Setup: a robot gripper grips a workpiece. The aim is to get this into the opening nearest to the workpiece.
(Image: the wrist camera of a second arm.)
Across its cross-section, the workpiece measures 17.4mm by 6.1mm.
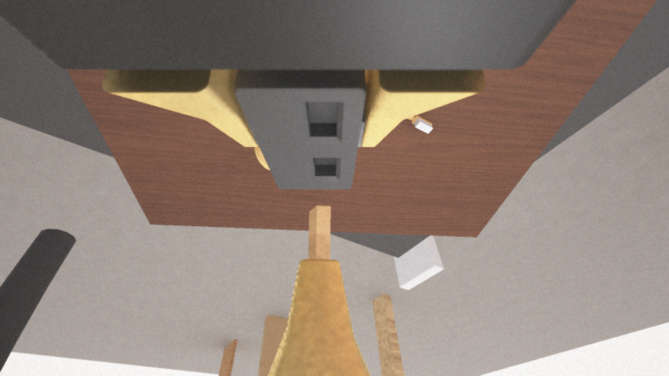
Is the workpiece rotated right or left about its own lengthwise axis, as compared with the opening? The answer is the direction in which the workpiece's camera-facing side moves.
Right

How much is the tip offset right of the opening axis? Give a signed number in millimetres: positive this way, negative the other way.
-2.4

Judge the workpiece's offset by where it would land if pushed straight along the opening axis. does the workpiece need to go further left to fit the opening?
no

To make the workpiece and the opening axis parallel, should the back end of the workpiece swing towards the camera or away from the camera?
Towards

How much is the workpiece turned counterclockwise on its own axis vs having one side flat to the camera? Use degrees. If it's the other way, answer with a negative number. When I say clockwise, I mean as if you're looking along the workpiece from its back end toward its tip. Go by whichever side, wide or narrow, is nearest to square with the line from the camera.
-13

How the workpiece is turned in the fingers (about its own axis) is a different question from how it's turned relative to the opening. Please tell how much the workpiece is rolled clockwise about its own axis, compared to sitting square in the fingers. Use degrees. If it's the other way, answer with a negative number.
7

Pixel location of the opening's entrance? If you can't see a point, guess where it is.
(325, 170)

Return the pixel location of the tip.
(319, 208)

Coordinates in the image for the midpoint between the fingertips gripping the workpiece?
(316, 264)

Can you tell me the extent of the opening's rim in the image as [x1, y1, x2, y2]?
[312, 159, 336, 179]

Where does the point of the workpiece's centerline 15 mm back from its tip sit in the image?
(318, 241)

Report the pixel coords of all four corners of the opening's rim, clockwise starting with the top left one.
(312, 159), (336, 159), (335, 179), (315, 179)

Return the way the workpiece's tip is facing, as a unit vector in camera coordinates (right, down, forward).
[0.00, -0.97, 0.23]

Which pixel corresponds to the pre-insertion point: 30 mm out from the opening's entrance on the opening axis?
(324, 231)

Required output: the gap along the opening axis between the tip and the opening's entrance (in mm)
19.3

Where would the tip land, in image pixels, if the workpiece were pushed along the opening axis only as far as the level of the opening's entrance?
(320, 170)

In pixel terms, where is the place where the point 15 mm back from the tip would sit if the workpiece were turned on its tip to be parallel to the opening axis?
(318, 240)
